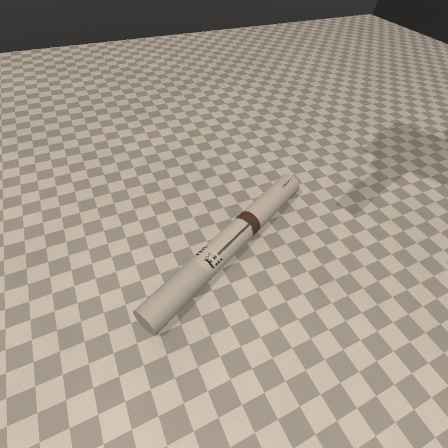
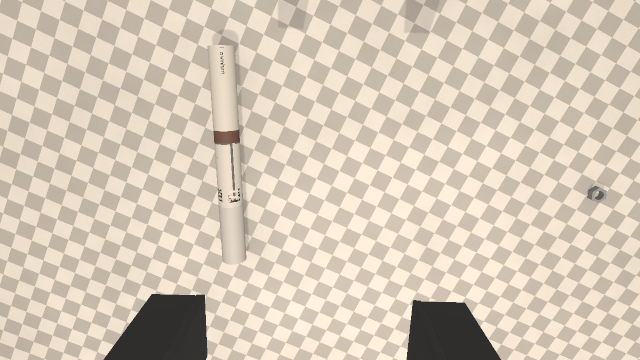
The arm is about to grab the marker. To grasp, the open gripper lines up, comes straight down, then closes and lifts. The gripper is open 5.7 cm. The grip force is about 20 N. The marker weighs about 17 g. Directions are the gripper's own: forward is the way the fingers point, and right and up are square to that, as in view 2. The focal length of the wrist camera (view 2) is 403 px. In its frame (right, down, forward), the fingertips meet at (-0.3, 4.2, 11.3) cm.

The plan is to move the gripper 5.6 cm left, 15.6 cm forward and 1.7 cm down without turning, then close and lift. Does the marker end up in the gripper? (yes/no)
yes
